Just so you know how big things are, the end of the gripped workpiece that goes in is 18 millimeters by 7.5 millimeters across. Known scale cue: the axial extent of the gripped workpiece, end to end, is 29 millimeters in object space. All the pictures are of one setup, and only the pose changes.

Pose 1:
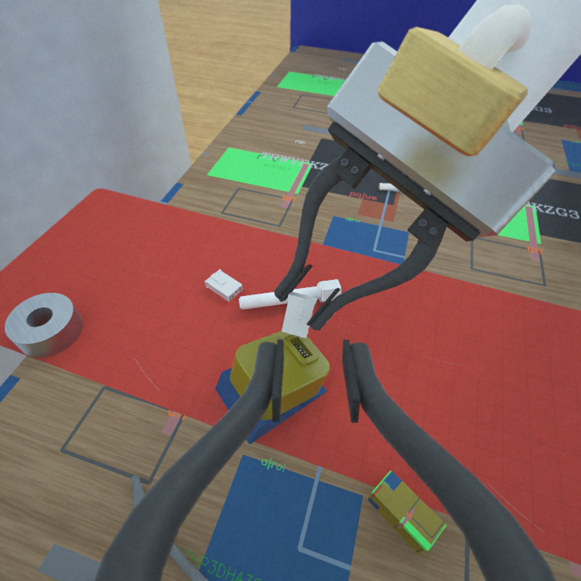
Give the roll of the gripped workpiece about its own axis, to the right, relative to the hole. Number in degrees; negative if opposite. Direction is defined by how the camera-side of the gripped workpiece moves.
37

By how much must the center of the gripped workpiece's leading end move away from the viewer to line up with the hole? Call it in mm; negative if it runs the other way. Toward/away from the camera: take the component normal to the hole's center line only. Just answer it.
-6

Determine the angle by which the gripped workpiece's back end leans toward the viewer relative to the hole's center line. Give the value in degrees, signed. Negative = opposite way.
-21

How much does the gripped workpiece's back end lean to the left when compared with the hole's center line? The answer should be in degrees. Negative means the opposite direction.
8

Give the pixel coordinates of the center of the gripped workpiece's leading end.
(294, 333)

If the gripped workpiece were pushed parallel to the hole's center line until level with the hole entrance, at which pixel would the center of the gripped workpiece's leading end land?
(293, 337)

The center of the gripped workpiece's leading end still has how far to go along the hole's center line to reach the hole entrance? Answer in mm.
4 mm

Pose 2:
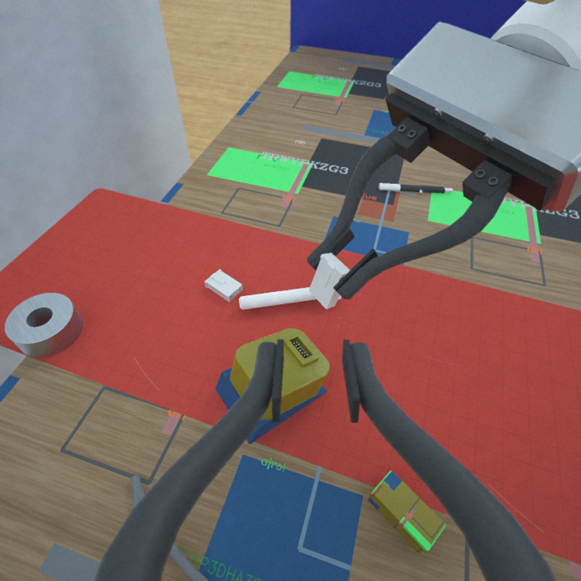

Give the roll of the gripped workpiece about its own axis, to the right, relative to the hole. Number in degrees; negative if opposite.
0

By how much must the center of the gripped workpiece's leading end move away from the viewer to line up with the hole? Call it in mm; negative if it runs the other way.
0

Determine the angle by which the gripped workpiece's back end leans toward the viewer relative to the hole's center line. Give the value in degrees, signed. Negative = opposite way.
0

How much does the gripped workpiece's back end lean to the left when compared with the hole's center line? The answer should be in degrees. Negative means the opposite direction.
0

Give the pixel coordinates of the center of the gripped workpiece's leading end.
(321, 298)

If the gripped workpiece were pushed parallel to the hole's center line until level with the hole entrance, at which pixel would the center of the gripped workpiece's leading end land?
(301, 347)

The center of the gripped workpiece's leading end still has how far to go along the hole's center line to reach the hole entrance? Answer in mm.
48 mm

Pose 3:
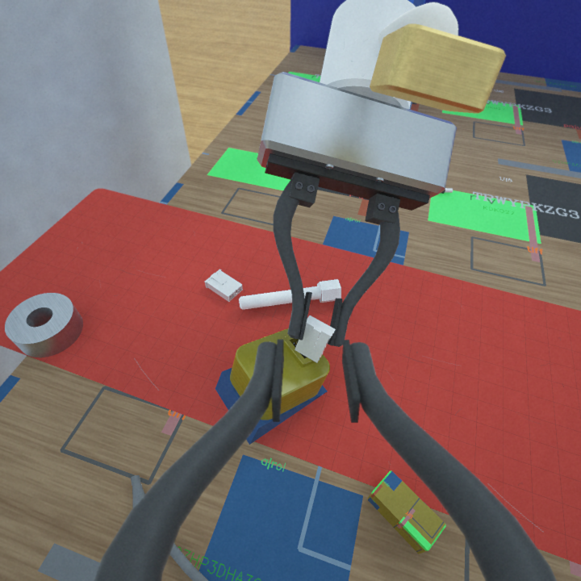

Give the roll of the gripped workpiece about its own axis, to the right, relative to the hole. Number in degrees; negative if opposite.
26

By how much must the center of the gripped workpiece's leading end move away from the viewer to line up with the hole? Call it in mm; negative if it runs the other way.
3

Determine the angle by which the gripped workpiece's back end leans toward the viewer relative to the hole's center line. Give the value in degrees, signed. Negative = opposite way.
0

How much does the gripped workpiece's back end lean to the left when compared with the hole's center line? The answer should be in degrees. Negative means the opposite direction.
0

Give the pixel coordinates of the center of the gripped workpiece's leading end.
(307, 353)

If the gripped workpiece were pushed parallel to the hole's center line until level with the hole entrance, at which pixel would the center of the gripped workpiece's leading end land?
(307, 353)

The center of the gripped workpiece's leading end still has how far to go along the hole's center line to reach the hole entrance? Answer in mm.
0 mm
